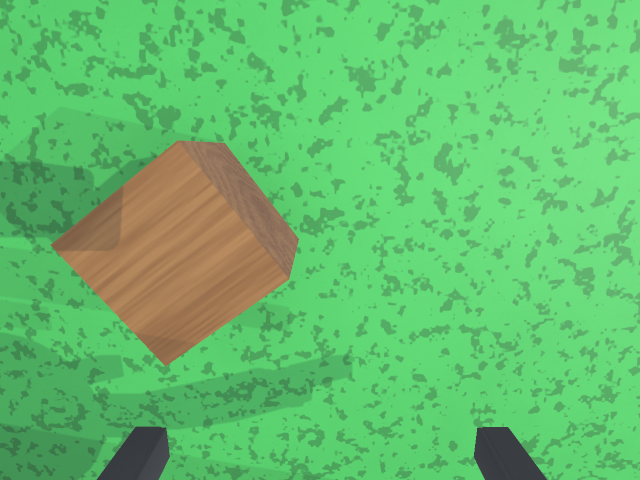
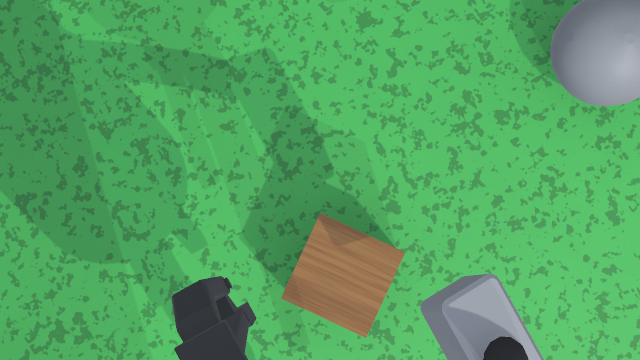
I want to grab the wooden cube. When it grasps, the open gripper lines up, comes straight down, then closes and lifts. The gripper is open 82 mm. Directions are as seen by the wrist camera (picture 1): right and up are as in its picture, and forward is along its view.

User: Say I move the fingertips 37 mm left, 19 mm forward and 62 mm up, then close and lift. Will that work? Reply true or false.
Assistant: true

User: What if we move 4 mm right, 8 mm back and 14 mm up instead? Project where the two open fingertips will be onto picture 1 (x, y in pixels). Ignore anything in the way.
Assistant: (171, 403) and (505, 404)

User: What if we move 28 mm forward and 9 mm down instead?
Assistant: (202, 423) and (440, 423)
